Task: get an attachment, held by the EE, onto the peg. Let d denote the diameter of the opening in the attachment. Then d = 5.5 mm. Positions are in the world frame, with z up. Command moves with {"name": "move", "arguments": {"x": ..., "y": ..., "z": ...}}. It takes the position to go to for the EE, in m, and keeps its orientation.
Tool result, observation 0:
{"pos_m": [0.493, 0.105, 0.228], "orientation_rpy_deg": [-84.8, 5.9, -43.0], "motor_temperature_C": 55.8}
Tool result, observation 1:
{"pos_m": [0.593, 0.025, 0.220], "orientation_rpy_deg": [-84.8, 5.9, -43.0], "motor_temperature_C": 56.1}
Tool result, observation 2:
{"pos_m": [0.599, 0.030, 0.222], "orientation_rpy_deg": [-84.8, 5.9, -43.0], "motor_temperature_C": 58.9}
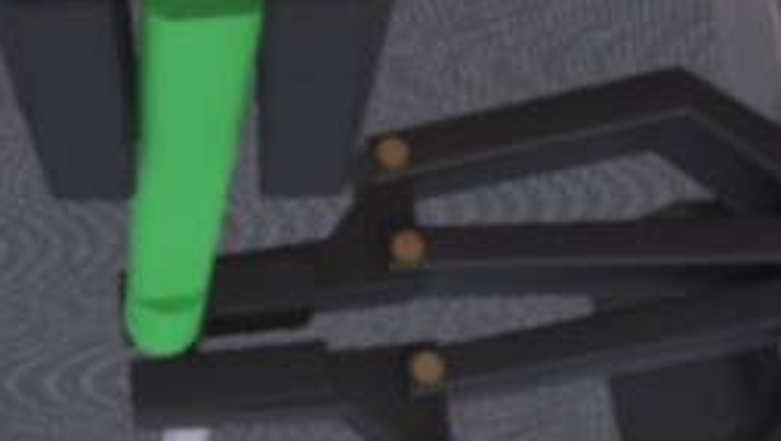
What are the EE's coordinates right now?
[0.599, 0.030, 0.222]
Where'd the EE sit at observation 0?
[0.493, 0.105, 0.228]
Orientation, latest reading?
[-84.8, 5.9, -43.0]
